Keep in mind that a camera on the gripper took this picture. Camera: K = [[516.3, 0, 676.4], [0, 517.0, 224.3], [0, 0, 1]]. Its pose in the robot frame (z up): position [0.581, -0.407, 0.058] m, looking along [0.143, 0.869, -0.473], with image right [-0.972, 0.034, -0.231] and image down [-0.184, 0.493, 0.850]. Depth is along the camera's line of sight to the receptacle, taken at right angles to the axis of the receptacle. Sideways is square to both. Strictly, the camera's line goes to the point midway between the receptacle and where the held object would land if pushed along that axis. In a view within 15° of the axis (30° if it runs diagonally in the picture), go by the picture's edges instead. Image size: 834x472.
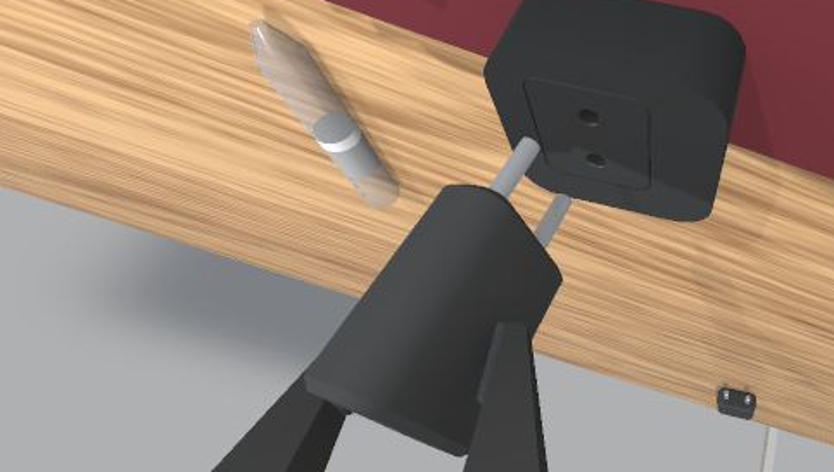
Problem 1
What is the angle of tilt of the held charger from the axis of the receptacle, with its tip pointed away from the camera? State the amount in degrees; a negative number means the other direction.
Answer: +1

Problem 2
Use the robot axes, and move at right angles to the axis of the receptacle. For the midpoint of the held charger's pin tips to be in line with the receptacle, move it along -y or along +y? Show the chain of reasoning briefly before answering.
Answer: Move right ≈ 6.9 mm, along [-0.91, 0.42, 0.00]
Move farther from the camera ≈ 9.6 mm, along [0.42, 0.91, 0.00]
y: 6.9 × 0.42 + 9.6 × 0.91 = 11.6 mm
Answer: +y

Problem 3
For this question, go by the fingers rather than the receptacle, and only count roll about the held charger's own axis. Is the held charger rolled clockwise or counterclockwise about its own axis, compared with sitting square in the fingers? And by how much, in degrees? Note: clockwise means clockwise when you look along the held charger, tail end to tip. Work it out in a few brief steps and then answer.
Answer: Across its tip, its midline runs from [542, 171] to [556, 172]
Square in the fingers, that would run from [541, 169] to [557, 174]
So it's rolled about 13° counterclockwise
Answer: counterclockwise, 13°

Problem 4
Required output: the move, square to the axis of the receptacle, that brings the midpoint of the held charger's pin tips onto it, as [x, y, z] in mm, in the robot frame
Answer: [-2.2, 11.6, 0.0]

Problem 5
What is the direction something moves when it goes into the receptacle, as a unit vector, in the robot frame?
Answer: [0.00, 0.00, -1.00]

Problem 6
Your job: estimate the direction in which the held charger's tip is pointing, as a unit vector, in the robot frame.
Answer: [-0.10, 0.07, -0.99]

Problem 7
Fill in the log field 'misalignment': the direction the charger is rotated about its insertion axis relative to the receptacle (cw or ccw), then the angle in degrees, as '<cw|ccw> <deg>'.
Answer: ccw 17

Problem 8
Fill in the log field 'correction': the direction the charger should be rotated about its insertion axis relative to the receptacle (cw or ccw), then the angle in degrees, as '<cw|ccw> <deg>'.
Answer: cw 17

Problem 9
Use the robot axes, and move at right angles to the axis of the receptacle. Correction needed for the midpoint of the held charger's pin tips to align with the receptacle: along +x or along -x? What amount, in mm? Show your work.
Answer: Move right ≈ 6.9 mm, along [-0.91, 0.42, 0.00]
Move farther from the camera ≈ 9.6 mm, along [0.42, 0.91, 0.00]
x: 6.9 × -0.91 + 9.6 × 0.42 = -2.2 mm
Answer: -x, 2.2 mm

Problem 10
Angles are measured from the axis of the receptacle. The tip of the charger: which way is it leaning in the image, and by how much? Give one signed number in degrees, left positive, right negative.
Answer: -7°

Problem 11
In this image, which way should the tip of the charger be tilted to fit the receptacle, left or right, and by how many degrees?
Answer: Left, 7 degrees

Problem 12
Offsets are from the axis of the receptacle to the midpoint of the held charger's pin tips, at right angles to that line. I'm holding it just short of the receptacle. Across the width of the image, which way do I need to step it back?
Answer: To the right.

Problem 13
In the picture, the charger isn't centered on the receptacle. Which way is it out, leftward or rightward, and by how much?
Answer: Leftward, 6.9 mm

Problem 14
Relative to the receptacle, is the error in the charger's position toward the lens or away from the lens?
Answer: Toward the lens

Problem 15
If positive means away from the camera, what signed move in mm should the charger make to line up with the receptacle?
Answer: +9.6 mm

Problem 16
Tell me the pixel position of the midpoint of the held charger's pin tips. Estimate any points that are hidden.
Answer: [549, 172]

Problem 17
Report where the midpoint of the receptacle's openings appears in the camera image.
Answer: [592, 140]

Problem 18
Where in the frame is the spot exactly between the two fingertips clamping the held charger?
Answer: [441, 329]

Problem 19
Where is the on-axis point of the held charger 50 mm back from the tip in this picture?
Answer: [427, 369]

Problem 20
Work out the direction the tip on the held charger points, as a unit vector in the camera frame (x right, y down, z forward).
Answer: [0.33, -0.79, 0.52]

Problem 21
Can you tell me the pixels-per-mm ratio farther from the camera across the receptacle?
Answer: 2.1

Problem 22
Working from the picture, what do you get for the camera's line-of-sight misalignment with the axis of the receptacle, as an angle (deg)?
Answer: 56°

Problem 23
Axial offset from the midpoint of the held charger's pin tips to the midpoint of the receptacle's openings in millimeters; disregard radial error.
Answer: 19.6 mm

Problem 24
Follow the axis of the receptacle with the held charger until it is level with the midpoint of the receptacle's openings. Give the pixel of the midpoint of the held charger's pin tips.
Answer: [576, 110]

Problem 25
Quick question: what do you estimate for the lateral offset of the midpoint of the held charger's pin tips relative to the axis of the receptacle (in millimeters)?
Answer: 11.8 mm
